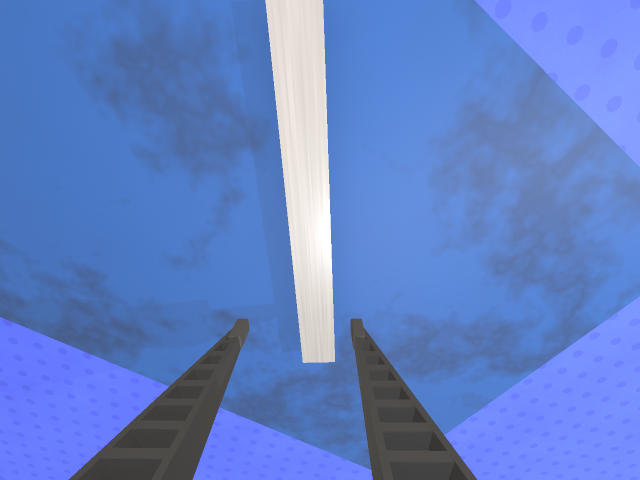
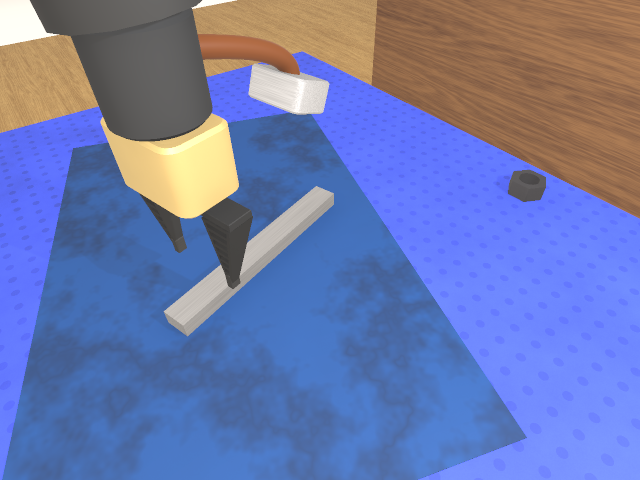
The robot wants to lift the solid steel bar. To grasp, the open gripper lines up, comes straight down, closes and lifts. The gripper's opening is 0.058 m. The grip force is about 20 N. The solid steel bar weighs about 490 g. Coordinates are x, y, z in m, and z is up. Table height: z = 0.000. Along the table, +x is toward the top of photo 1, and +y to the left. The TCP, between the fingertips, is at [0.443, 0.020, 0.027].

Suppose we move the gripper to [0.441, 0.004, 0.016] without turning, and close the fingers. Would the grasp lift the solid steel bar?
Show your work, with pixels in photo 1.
Open fingertips: [280, 314] and [373, 314]
Their height above the table: 0.016 m
Way in: clear.
Between the pads: nothing. They close 0.002 m short of it.
Answer: No.

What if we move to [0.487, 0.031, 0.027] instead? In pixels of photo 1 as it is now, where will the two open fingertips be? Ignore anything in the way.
[217, 252] and [332, 251]

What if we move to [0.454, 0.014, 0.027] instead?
[257, 308] and [362, 308]

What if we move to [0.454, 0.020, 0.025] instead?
[248, 304] and [350, 304]

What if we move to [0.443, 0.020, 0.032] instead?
[246, 329] and [351, 329]
